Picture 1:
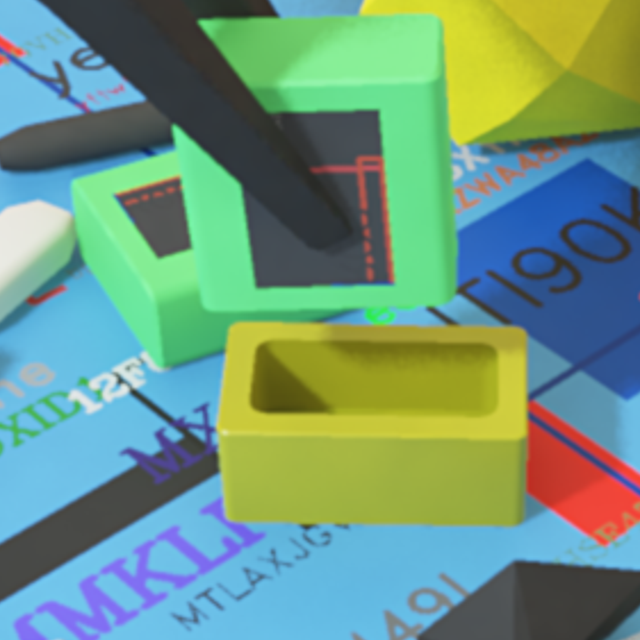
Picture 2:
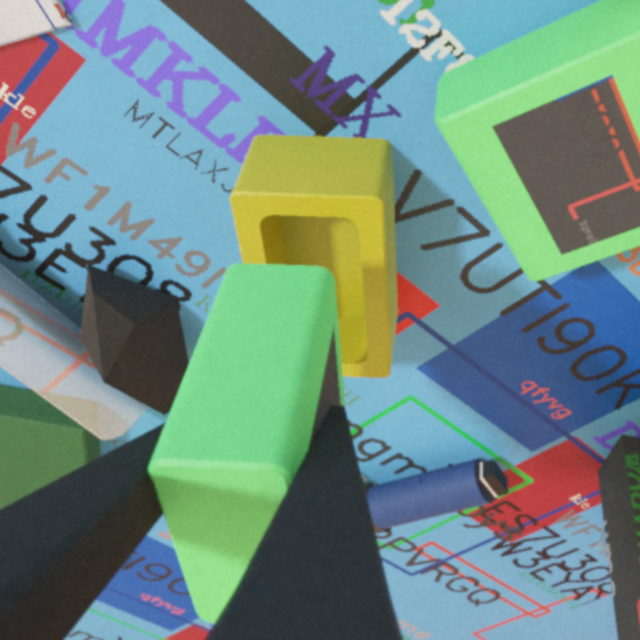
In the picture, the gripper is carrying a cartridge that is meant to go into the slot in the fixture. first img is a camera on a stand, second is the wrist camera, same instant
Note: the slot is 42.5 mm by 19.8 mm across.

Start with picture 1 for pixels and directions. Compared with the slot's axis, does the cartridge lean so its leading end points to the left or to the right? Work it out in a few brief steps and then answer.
Leading end at [331, 275]
30 mm back along its center line: [314, 122]
If it were straight, that would be at [325, 122]
The difference has a component of 11.2 px to the left
At about 6.43 px/mm, that's 11.2 / 6.43 = 1.7 mm
Its rear end leans asin(1.7 / 30) = 3° that way, so its leading end points to the right
Final answer: Right

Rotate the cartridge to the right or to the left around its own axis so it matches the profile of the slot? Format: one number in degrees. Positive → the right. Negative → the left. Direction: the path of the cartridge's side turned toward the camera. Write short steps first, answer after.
Across its leading end, its midline runs from [210, 279] to [452, 272]
Matched to the slot, that would run from [210, 279] to [452, 272]
So it's rolled about 0°
Final answer: 0

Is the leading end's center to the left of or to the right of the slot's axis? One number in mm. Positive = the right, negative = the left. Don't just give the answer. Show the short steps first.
Leading end at [331, 275], slot at [375, 377]
Gap along the axis ≈ 22.6 mm
Pushed straight in, it lands at [335, 380]
Its miss has a component of 39.6 px to the left
Scale that way ≈ 5.82 px/mm
Offset = 39.6 / 5.82 = 6.8 mm
Final answer: -6.8

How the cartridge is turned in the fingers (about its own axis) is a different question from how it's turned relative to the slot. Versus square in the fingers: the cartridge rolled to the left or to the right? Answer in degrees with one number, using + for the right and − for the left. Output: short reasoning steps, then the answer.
Across its leading end, its midline runs from [210, 279] to [452, 272]
Square in the fingers, that would run from [210, 279] to [452, 272]
So it's rolled about 0°
Final answer: 0
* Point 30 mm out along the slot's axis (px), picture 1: [371, 237]
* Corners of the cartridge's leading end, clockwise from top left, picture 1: [215, 247], [454, 240], [451, 305], [205, 312]
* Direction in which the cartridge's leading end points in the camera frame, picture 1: [0.04, 0.69, 0.72]
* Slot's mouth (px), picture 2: [317, 295]
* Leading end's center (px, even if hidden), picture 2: [291, 350]
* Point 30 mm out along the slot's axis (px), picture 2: [293, 404]
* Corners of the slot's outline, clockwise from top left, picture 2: [257, 214], [358, 217], [368, 364], [283, 361]
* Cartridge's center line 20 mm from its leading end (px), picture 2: [270, 432]
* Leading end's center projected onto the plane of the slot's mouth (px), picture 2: [310, 271]

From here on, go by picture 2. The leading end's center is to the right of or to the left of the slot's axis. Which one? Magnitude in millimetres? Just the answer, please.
2.6 mm left

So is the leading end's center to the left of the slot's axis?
Yes

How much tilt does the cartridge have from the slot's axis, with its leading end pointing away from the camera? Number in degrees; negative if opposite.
3

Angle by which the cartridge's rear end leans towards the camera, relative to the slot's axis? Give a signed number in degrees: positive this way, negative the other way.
3
